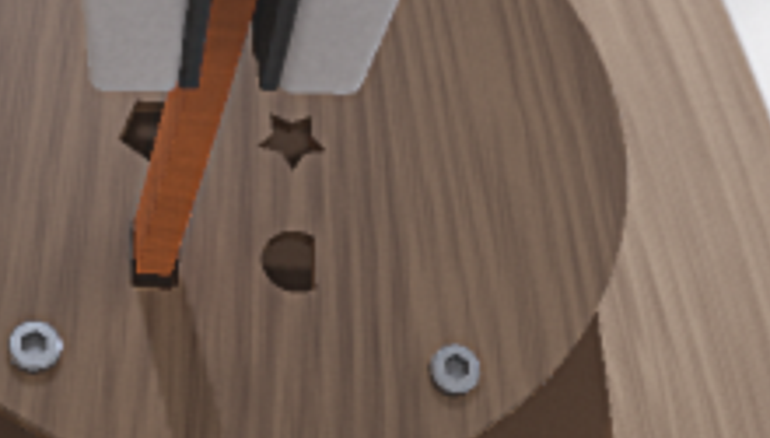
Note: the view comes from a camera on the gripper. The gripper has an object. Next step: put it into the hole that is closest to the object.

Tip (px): (152, 246)
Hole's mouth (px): (154, 252)
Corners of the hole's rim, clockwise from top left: (134, 218), (177, 221), (174, 287), (130, 284)
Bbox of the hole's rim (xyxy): [130, 218, 177, 287]
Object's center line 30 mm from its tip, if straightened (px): (173, 88)
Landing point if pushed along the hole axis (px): (151, 249)
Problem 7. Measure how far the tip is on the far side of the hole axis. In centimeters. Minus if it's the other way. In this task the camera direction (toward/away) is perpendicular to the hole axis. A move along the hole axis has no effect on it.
0.0
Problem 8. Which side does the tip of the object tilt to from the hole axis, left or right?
Left
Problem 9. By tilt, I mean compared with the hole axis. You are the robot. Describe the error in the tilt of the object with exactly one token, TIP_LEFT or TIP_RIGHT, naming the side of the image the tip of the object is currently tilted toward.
TIP_LEFT
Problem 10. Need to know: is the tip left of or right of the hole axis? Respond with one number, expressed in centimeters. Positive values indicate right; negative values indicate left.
0.0
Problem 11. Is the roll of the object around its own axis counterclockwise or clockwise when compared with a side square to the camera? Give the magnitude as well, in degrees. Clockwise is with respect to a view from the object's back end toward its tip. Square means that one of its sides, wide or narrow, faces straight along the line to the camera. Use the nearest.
Counterclockwise, 15°
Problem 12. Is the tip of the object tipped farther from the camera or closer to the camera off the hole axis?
Closer
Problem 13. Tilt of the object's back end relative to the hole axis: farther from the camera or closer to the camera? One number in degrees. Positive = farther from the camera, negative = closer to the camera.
+8
